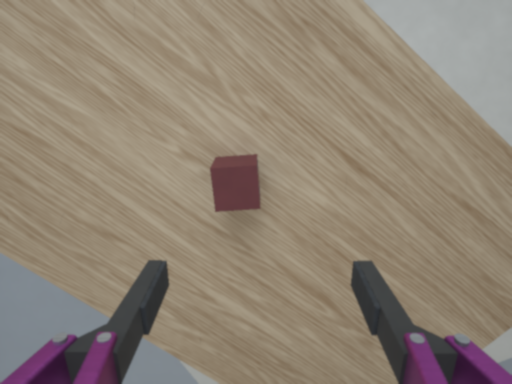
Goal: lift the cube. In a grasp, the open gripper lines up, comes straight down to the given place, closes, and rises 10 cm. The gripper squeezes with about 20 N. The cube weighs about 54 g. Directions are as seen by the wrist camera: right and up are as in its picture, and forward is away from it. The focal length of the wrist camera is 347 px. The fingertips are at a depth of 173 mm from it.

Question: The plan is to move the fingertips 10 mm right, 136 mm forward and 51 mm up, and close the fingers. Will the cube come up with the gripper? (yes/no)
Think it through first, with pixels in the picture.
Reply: Open fingertips: (218, 179) and (321, 179)
Their height above the table: 22 mm
Way in: a finger hits the cube at (214, 193).
Answer: no
